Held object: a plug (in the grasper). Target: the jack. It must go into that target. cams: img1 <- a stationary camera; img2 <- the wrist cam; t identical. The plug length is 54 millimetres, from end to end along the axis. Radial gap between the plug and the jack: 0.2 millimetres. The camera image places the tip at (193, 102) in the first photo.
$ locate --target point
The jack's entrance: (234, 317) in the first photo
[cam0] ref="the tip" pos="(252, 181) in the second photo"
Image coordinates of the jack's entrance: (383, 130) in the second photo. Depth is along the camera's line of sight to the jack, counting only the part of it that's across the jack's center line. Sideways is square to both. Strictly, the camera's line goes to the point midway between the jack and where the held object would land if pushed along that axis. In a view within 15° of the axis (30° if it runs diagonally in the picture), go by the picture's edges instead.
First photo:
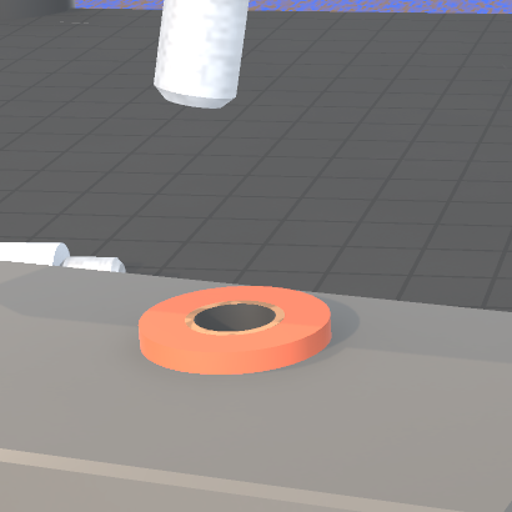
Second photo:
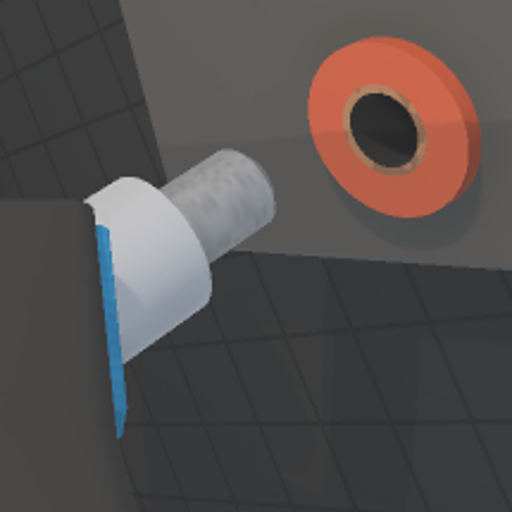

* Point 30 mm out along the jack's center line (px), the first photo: (217, 70)
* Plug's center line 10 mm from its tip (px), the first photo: (204, 14)
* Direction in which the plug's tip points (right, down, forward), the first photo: [-0.17, 0.95, 0.27]
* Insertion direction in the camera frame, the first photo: [0.01, 0.93, 0.38]
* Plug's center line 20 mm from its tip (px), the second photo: (115, 271)
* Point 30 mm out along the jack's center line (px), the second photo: (223, 210)
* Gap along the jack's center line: 26.7 mm
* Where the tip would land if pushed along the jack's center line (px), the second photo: (393, 112)
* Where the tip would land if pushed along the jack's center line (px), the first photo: (210, 322)

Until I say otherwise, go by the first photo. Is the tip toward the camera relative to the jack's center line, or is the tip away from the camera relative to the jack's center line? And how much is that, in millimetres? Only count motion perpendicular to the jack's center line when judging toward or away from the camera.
Toward, 1.0 mm

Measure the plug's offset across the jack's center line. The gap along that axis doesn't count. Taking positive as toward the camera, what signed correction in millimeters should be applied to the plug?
-1.0 mm

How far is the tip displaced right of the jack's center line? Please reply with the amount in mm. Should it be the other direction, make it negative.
-2.9

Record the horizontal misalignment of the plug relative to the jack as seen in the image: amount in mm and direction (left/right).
2.9 mm left

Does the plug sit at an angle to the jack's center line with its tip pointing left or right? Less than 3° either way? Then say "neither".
Left

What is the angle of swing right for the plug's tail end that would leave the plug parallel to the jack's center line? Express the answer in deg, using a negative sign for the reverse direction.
-11

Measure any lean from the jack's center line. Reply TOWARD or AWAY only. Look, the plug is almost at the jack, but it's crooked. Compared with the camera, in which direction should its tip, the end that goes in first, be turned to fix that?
AWAY

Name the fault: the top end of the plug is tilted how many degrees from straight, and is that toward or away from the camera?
5 degrees away from the camera
